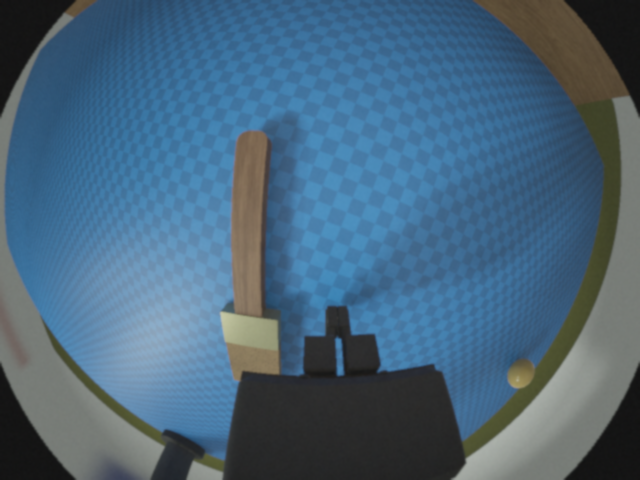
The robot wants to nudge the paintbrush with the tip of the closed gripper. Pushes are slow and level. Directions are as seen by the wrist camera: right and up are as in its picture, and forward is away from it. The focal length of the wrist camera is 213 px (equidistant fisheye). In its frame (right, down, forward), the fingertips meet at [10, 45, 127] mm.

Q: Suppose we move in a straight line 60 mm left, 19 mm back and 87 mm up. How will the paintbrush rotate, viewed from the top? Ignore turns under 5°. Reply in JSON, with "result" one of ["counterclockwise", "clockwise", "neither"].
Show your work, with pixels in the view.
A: The push goes from [336, 312] to [232, 166].
In the view, it goes mostly up.
The center of mass is at [250, 305].
The push's line passes right of the center of mass.
Pushing up, right of the center of mass, turns it counterclockwise.
Answer: {"result": "counterclockwise"}
